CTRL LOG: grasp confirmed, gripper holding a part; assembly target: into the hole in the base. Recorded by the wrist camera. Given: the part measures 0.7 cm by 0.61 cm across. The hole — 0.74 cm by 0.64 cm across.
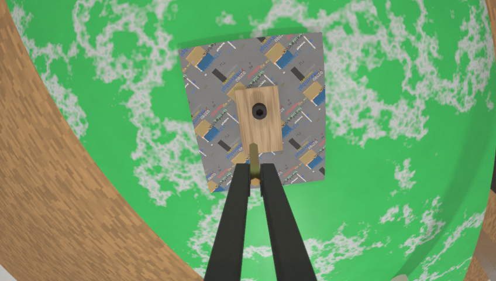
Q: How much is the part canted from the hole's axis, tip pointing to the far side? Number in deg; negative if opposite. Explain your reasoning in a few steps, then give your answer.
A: If it were straight, the part would be seen about 27° from end-on
It's seen about 29° from end-on
Its rear end leans 29 - 27 = 2° to the far side, so its tip points to the near side
Answer: -2
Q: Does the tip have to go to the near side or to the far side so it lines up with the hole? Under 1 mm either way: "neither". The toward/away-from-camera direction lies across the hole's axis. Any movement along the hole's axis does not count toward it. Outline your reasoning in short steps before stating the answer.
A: Tip at (253, 146), hole at (259, 112)
Gap along the axis ≈ 64.7 mm
Pushed straight in, it lands at (252, 116)
Its miss has a component of 2.8 px to the far side
Scale that way ≈ 0.97 px/mm
Offset = 2.8 / 0.97 = 2.9 mm
Answer: Near side
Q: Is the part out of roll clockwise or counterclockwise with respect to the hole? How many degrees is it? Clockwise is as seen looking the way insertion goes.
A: Can't tell exactly from this view: probably between 38° clockwise and 4° clockwise. A closer look or another angle would help.
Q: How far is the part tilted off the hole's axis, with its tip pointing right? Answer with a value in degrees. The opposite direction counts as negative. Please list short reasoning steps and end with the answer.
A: Tip at (253, 146)
30 mm back along its center line: (254, 169)
If it were straight, that would be at (254, 168)
The difference has a component of 0.5 px right
At about 1.58 px/mm, that's 0.5 / 1.58 = 0.3 mm
Its rear end leans asin(0.3 / 30) = 1° that way, so its tip points left
Answer: -1
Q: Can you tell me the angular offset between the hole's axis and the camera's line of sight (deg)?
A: 20°
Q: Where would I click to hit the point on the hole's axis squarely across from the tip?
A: (263, 142)
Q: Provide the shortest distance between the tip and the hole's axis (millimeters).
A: 8.0 mm
